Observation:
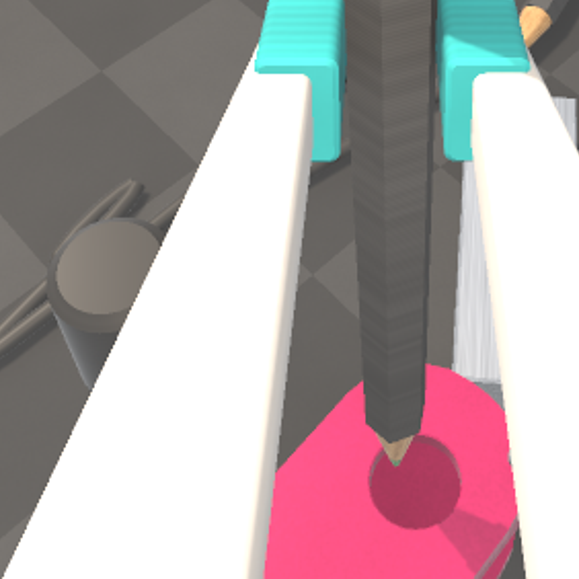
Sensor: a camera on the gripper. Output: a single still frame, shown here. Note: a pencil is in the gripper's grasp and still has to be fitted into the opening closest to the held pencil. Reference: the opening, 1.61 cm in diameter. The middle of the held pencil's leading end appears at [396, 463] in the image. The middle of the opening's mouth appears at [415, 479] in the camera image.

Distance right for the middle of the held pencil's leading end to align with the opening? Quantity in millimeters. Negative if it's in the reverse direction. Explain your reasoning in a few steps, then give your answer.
Bottom at [396, 463], opening at [415, 479]
Gap along the axis ≈ 6.4 mm
Pushed straight in, it lands at [395, 478]
Its miss has a component of 19.7 px left
Scale that way ≈ 5.71 px/mm
Offset = 19.7 / 5.71 = 3.5 mm
Final answer: 3.5

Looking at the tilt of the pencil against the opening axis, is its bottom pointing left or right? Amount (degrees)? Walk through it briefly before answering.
Bottom at [396, 463]
50 mm back along its center line: [394, 322]
If it were straight, that would be at [396, 323]
The difference has a component of 2.0 px left
At about 7.15 px/mm, that's 2.0 / 7.15 = 0.3 mm
Its rear end leans asin(0.3 / 50) = 0° that way
Final answer: 0°
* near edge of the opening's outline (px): [414, 528]
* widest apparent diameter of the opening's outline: 95 px
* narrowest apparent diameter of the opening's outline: 91 px
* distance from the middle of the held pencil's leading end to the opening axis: 3.5 mm
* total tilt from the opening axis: 0°
